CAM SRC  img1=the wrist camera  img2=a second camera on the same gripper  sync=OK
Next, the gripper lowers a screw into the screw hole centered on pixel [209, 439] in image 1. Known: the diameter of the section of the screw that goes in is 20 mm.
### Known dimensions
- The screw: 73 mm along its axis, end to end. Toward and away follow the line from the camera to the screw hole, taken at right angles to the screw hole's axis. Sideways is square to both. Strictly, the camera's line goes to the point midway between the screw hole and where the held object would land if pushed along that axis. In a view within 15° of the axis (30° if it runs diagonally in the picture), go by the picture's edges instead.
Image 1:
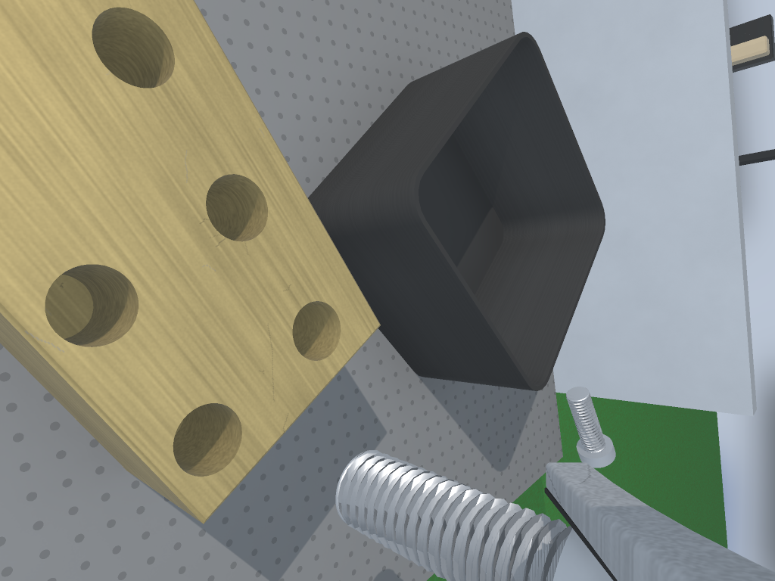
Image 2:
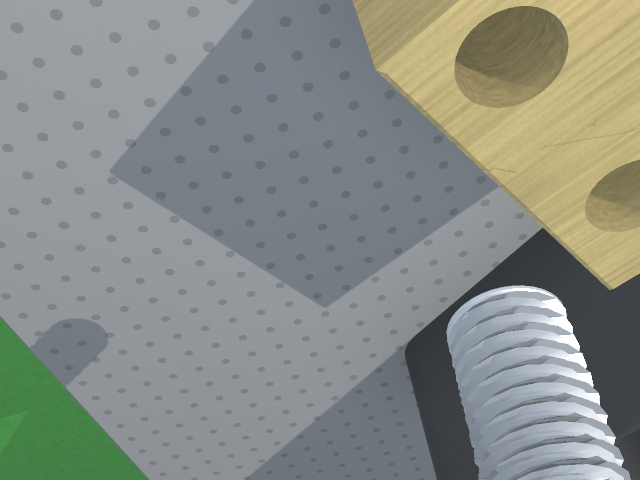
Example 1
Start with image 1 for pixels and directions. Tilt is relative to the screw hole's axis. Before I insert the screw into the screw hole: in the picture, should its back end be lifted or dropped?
Lifted

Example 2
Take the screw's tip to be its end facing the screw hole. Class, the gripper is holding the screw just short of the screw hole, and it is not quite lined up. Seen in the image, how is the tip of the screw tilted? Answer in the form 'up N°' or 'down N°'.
up 3°

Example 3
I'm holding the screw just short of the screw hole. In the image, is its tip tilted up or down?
Up

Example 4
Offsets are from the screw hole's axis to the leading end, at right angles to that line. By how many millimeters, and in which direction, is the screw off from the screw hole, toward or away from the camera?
26.7 mm away from the camera

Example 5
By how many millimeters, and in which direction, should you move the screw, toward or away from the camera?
26.7 mm toward the camera
